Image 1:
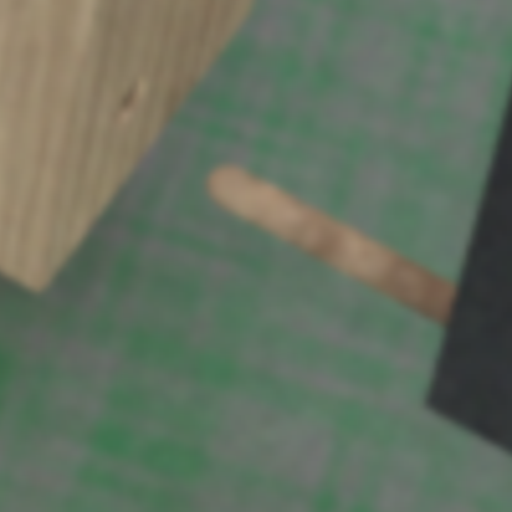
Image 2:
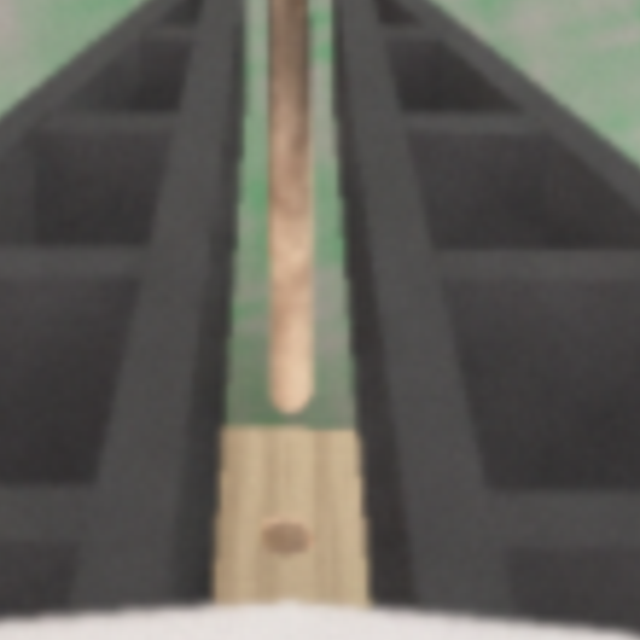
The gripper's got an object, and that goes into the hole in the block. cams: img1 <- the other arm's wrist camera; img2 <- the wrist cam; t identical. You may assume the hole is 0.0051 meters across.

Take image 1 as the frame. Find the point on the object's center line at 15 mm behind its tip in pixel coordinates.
(345, 249)

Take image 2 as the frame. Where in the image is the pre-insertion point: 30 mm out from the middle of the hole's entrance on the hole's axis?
(285, 226)

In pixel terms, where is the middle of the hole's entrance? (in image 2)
(286, 534)

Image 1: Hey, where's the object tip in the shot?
(210, 176)

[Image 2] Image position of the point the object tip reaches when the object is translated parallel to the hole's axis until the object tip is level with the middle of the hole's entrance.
(290, 507)

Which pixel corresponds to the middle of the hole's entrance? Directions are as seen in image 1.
(130, 101)

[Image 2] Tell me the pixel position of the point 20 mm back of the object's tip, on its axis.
(289, 207)

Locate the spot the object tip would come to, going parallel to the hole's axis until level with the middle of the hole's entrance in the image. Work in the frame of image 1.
(122, 128)

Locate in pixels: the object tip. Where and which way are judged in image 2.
(290, 407)

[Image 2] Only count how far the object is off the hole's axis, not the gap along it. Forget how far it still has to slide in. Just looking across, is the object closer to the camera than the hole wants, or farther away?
farther away

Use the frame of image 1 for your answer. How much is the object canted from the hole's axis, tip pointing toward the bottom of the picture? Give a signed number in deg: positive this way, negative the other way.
0
